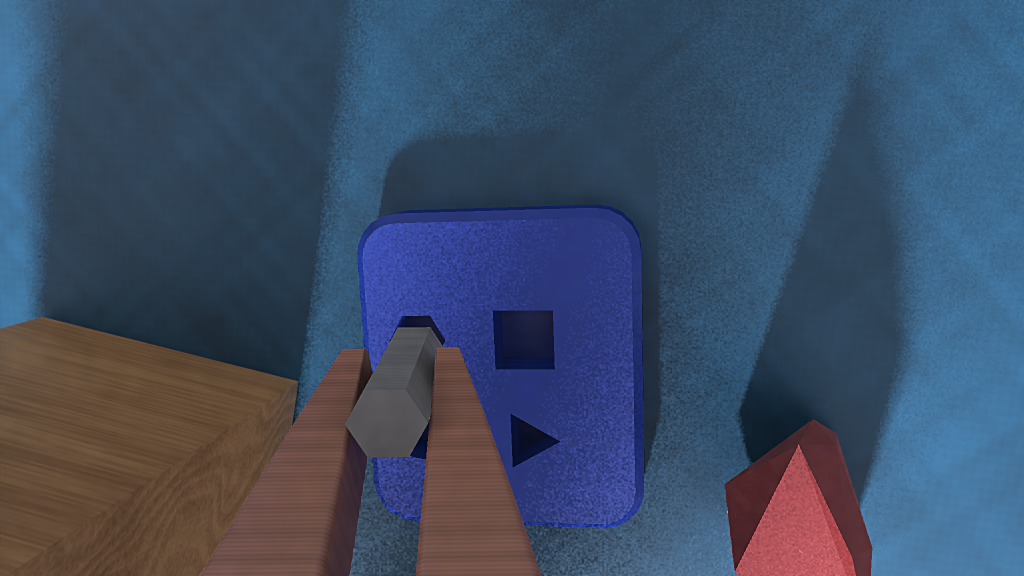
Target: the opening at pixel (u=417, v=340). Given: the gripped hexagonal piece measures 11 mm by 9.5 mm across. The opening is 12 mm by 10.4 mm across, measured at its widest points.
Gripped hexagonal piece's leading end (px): (415, 354)
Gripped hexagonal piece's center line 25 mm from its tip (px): (392, 410)
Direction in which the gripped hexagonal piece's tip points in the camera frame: [0.00, -0.22, 0.98]
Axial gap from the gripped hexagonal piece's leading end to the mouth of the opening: 28.9 mm
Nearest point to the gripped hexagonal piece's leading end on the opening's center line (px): (369, 380)
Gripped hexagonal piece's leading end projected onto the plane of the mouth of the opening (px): (455, 318)
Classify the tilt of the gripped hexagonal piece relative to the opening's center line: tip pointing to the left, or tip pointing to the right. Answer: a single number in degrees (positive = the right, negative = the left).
-9
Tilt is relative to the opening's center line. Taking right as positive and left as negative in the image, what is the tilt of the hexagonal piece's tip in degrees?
-9°
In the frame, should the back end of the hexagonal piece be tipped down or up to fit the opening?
up
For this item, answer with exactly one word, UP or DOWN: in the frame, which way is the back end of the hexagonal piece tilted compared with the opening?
DOWN
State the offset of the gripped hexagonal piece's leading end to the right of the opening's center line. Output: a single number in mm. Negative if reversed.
8.3
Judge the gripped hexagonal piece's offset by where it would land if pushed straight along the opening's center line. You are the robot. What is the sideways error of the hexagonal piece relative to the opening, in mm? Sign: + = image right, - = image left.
+8.3 mm
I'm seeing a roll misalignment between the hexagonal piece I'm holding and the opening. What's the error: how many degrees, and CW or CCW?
2° CW
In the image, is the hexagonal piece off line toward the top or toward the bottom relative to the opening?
Toward the top
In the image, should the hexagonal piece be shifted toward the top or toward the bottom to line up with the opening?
Toward the bottom
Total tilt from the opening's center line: 10°
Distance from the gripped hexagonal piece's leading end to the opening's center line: 9.6 mm
